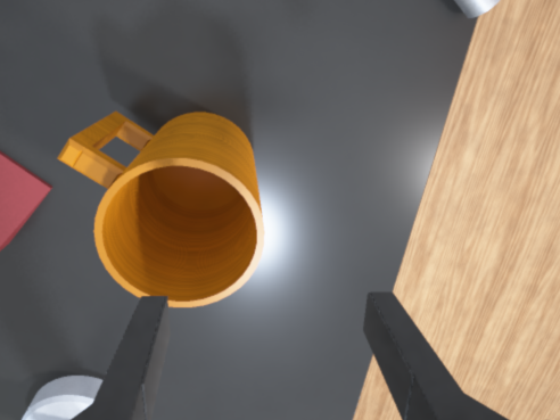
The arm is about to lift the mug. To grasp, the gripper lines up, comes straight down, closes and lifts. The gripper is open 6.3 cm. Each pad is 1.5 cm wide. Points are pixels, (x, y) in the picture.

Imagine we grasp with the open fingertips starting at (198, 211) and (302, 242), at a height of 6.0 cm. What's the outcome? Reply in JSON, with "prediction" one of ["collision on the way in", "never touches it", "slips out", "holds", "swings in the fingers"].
{"prediction": "holds"}
